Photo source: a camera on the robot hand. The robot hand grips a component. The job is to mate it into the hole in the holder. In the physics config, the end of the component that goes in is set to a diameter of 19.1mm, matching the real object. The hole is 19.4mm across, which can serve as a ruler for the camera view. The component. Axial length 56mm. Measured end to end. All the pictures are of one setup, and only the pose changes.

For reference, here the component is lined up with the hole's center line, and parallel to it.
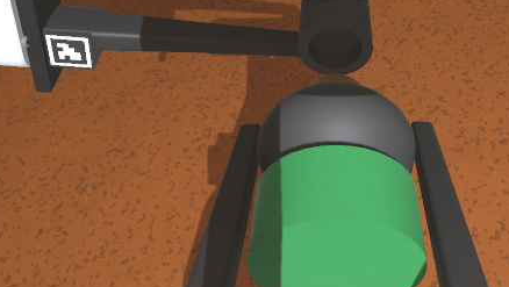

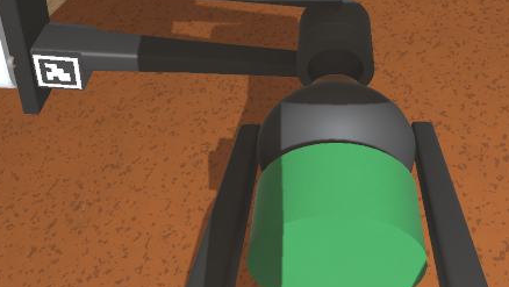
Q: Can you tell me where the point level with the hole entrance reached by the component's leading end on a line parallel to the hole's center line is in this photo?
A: [335, 70]
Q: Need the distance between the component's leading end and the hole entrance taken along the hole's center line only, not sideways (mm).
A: 11

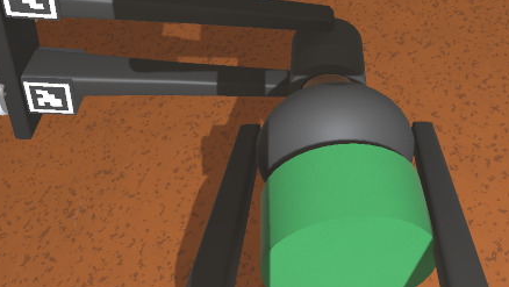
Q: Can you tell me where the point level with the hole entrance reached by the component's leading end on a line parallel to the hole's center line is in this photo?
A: [327, 78]
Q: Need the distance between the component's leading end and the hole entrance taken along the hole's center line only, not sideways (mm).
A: 7

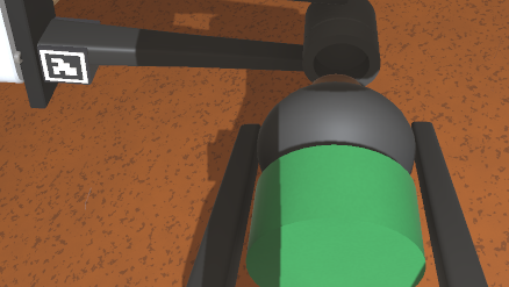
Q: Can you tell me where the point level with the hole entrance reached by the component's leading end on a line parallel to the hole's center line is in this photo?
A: [335, 66]
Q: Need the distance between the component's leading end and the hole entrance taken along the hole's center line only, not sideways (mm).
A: 13
